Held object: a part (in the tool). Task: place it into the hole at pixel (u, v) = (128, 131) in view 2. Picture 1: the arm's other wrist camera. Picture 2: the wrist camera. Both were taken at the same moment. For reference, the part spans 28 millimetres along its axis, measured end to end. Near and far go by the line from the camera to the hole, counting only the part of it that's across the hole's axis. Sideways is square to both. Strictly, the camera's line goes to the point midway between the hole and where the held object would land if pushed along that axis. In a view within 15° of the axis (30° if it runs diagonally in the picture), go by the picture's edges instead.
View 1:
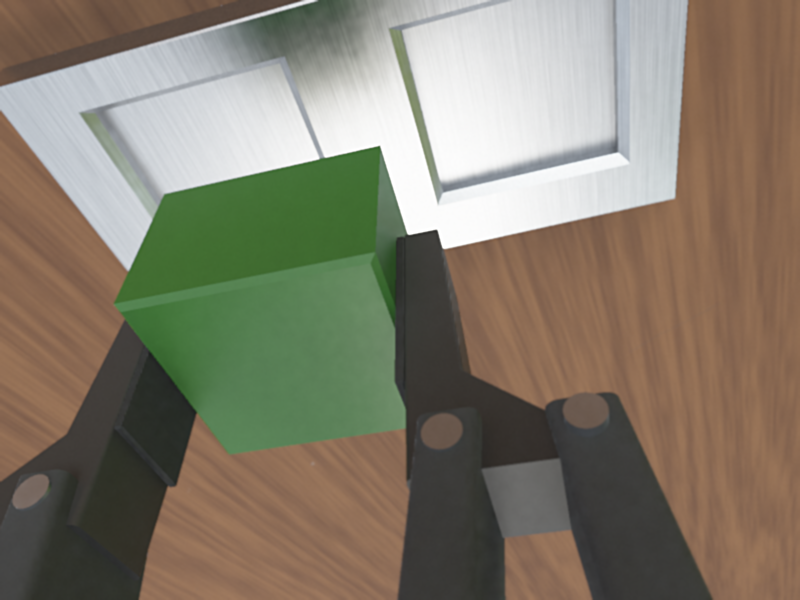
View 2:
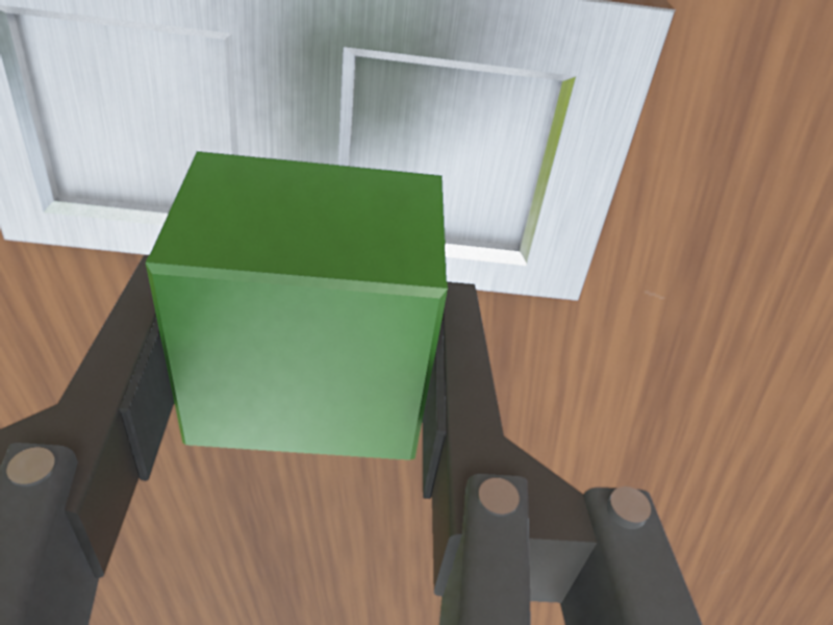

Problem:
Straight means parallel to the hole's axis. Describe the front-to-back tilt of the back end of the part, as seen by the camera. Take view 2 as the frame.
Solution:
Leaning away from the camera
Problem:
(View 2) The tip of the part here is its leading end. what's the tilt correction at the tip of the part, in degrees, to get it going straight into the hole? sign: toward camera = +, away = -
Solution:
-3°
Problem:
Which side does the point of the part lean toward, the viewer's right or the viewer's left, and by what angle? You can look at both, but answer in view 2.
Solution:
The viewer's left, 3°
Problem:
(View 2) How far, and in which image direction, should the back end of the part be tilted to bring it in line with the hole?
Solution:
3° to the left
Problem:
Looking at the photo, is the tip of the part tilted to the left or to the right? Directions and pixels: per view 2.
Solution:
To the left.
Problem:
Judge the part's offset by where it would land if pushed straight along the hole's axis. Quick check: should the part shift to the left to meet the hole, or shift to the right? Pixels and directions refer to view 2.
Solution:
It should shift to the left.
